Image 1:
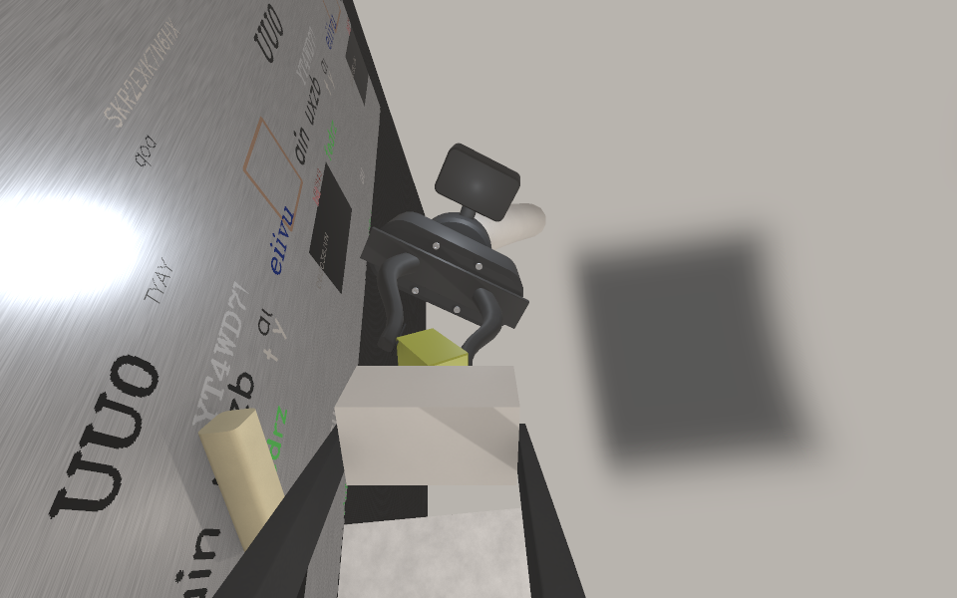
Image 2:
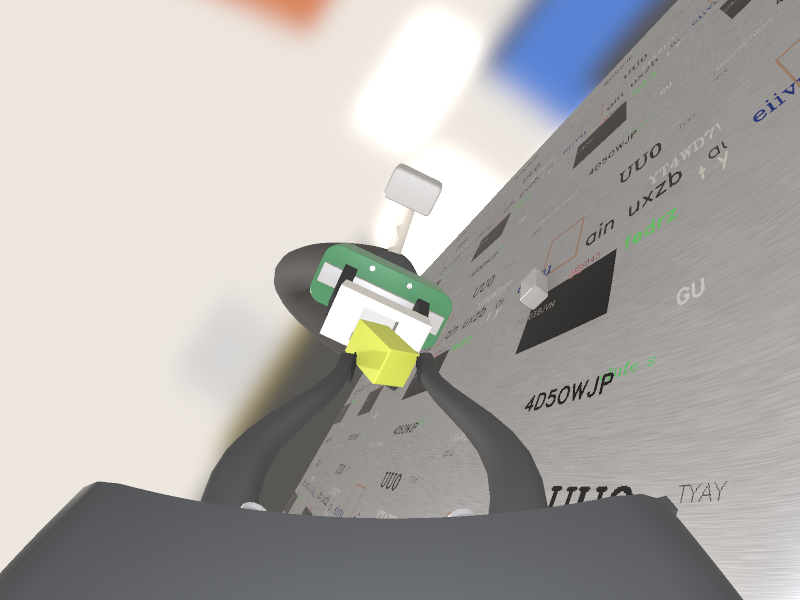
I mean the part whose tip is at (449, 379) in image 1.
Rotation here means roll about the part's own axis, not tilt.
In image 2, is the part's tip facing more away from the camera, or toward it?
away
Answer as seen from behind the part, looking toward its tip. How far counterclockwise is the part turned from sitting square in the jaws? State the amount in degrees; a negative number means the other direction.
-31
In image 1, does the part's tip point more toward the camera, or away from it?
toward
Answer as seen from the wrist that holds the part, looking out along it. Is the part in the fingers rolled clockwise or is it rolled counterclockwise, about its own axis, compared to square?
clockwise
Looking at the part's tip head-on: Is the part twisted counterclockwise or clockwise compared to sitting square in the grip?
counterclockwise
